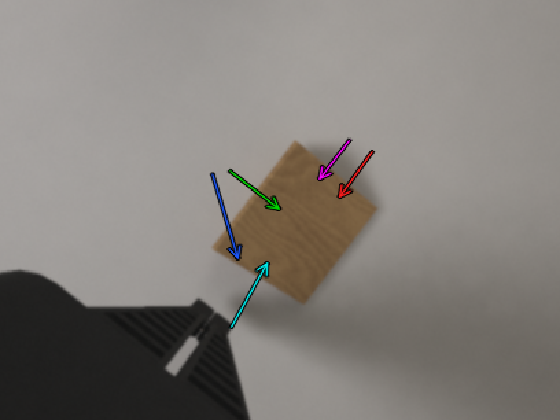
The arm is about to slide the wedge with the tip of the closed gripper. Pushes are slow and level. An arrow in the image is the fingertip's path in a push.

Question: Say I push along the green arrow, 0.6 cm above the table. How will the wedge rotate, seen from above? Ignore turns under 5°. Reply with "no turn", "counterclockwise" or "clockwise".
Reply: no turn
